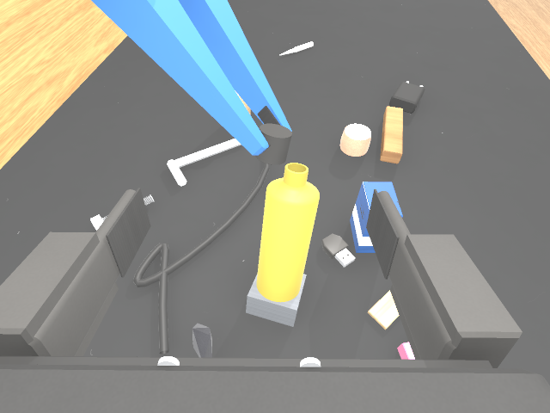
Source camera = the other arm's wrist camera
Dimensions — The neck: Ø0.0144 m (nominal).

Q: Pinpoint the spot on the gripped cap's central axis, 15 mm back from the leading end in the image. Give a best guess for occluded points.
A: (275, 134)
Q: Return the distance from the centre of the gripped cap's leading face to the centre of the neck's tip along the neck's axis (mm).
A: 2 mm
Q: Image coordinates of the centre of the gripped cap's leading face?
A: (270, 157)
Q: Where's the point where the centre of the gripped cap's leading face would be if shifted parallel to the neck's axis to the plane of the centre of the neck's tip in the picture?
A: (270, 160)
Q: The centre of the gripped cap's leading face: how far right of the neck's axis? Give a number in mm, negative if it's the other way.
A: -17
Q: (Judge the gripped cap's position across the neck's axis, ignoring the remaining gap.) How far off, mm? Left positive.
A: 17 mm
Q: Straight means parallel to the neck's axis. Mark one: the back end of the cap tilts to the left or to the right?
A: right
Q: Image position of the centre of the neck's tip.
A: (296, 167)
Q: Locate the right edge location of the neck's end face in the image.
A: (308, 169)
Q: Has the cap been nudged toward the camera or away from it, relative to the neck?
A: Away from it
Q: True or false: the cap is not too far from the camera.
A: False
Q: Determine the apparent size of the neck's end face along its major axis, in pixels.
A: 24 px
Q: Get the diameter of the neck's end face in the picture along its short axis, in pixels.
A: 10 px
